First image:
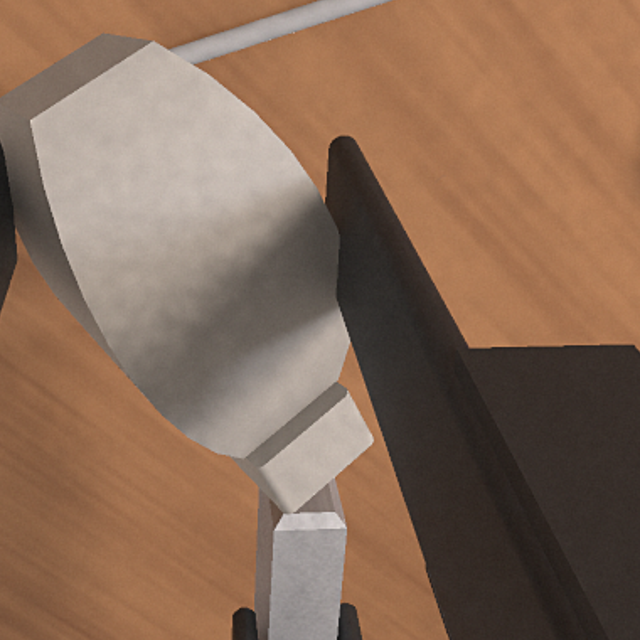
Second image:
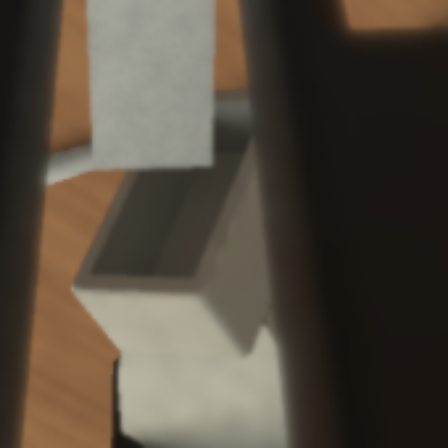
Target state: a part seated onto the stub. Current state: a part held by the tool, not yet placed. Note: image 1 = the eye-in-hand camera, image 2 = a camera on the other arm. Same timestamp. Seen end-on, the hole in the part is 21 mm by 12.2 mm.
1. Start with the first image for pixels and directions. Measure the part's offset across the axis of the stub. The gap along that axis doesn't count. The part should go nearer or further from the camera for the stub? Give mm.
Further, 2.6 mm.
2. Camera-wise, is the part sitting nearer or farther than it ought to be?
nearer
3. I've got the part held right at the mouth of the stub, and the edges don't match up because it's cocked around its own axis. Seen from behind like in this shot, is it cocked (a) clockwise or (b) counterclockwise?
b
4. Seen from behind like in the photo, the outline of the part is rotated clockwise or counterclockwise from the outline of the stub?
counterclockwise
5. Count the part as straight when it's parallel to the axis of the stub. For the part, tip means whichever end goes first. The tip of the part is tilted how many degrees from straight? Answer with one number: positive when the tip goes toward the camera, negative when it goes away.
-6.5°
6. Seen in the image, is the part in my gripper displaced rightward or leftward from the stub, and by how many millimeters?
Leftward, 2.4 mm
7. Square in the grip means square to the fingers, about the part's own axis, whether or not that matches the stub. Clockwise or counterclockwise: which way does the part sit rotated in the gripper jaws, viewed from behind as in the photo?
Counterclockwise
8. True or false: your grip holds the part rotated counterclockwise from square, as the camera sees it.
True
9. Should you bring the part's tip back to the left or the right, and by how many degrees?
The left, 26.3°
